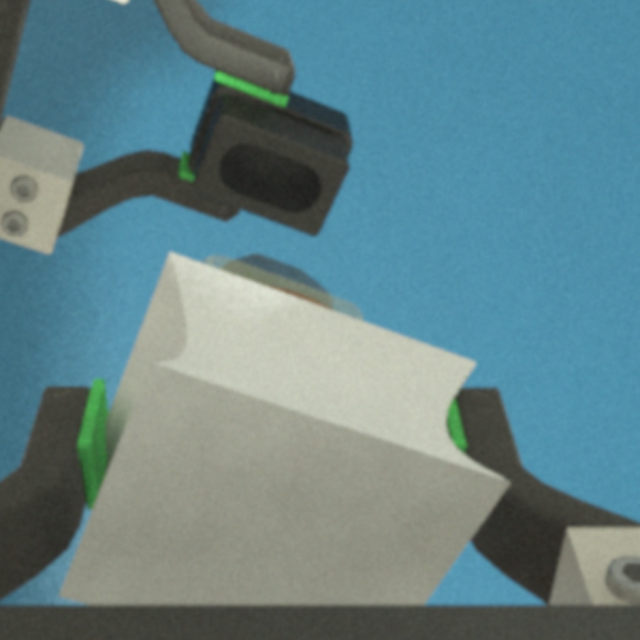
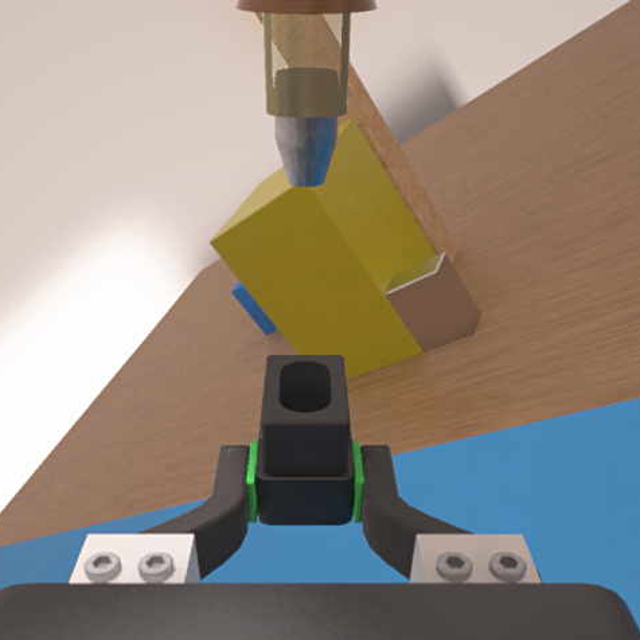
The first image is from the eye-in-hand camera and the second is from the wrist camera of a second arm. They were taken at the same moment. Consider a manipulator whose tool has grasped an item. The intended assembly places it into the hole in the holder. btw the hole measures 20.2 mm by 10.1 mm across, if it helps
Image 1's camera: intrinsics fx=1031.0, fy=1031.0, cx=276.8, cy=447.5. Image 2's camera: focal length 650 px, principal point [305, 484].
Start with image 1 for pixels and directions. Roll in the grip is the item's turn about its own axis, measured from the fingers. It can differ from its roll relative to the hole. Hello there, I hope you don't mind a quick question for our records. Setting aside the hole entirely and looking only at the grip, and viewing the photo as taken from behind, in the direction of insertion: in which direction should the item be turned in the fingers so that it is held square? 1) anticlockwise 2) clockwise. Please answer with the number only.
1

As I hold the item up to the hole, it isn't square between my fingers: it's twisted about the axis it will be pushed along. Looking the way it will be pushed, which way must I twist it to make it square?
Counterclockwise

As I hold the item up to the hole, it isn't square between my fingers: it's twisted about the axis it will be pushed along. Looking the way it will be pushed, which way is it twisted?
Clockwise
